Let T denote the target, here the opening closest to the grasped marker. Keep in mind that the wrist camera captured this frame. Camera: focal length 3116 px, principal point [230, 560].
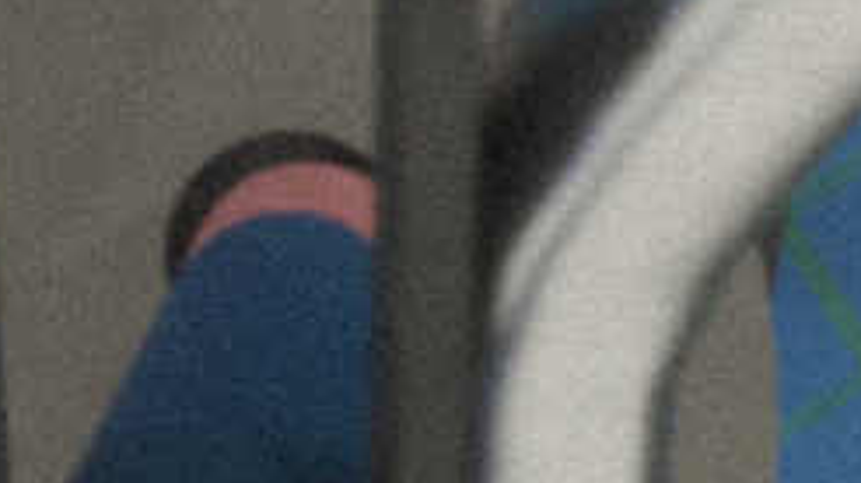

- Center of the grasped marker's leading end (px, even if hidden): [309, 275]
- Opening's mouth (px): [289, 255]
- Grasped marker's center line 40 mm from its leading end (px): [244, 463]
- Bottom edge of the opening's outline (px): [288, 377]
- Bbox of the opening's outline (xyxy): [163, 130, 414, 377]
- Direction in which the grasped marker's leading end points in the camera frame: [0.10, -0.30, 0.95]
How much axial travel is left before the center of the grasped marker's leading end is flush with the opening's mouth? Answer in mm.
Can't tell exactly when looking along the axis: about 2 to 23 mm. A side view would help.
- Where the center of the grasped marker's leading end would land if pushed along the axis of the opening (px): [299, 227]
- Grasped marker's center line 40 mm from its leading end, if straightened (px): [347, 457]
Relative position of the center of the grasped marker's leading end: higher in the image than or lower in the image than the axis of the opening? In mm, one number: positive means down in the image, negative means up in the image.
-1.8
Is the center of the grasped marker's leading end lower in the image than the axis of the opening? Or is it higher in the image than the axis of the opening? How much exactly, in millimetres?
Higher, 1.8 mm
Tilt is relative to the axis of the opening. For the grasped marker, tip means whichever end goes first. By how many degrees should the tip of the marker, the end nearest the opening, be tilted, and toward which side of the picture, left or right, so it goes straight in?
7° to the left
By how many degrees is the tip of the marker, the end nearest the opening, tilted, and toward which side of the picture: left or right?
7° to the right
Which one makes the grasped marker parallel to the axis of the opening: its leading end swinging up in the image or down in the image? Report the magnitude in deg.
Down, 1°
